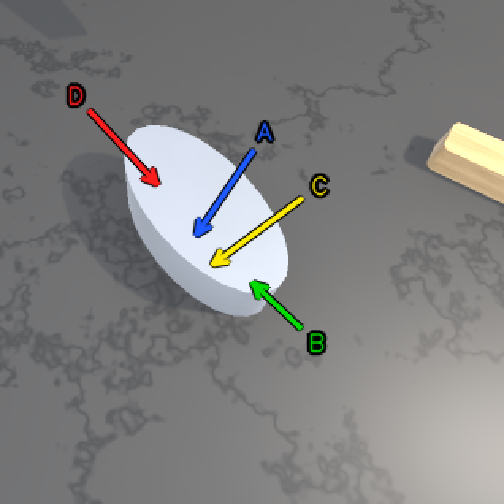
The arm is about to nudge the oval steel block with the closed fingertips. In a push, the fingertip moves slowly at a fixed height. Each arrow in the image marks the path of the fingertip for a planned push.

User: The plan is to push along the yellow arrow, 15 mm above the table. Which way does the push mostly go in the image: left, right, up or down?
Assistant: left

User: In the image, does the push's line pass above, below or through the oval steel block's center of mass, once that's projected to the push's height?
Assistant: Below it

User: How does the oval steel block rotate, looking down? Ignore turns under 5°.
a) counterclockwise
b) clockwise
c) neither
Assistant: b
